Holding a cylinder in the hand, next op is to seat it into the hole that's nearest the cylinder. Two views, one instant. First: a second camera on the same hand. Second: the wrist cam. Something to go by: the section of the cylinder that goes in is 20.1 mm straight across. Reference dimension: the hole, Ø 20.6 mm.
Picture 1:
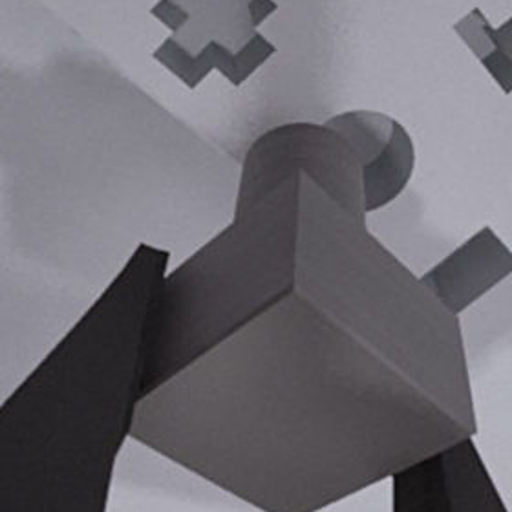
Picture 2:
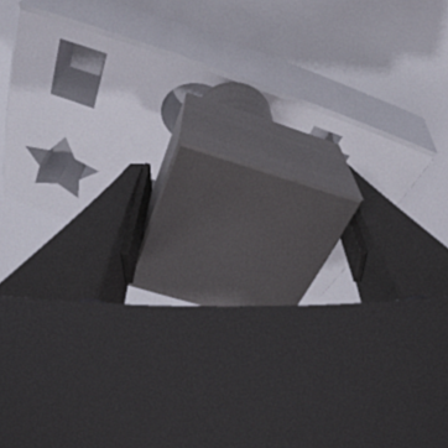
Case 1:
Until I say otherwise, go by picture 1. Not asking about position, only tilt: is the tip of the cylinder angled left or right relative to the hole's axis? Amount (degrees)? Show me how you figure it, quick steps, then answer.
Tip at (302, 175)
50 mm back along its center line: (290, 411)
If it were straight, that would be at (363, 375)
The difference has a component of 83.3 px left
At about 8.69 px/mm, that's 83.3 / 8.69 = 9.6 mm
Its tail end leans asin(9.6 / 50) = 11° that way, so its tip points right
So: right, 11°

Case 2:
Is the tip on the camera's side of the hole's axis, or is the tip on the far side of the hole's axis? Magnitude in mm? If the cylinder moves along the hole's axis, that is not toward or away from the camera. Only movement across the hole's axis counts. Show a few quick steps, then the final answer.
Picture 1: tip at (302, 175), hole at (358, 163)
Picture 2: tip at (232, 118), hole at (197, 115)
Let g be the gap along the axis, d the offset away from picture 1's camera, and s the offset to the right in picture 1
s ≈ -9.6 mm
In picture 1 it looks -2.1 mm out along the axis: 0.47 g + 0.88 d + 0.07 s = -2.1
In picture 2 it looks -1.5 mm out along the axis: 0.57 g - 0.41 d + 0.71 s = -1.5
Solving: g = 5.9 mm, d = -4.8 mm
So: camera's side, 4.8 mm

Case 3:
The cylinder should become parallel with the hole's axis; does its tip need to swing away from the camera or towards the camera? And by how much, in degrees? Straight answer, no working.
away, 3°

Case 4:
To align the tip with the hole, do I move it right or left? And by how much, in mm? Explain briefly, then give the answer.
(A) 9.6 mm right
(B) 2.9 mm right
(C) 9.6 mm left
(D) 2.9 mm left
Tip at (302, 175), hole at (358, 163)
Gap along the axis ≈ 5.9 mm
Pushed straight in, it lands at (297, 160)
Its miss has a component of 55.1 px left
Scale that way ≈ 5.75 px/mm
Offset = 55.1 / 5.75 = 9.6 mm
So: A
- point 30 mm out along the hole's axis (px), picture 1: (399, 254)
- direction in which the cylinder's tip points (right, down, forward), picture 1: [-0.03, -0.75, 0.66]
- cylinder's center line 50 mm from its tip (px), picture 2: (238, 238)
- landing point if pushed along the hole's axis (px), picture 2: (234, 105)

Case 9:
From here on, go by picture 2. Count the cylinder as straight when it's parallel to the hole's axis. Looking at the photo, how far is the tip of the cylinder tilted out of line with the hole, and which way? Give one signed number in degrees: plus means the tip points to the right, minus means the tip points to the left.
-4°

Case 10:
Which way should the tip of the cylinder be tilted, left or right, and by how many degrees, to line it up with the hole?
Right, 4 degrees

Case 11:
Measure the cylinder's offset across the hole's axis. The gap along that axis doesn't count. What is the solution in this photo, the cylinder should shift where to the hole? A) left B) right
A

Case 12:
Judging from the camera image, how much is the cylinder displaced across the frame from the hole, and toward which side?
9.3 mm toward the right
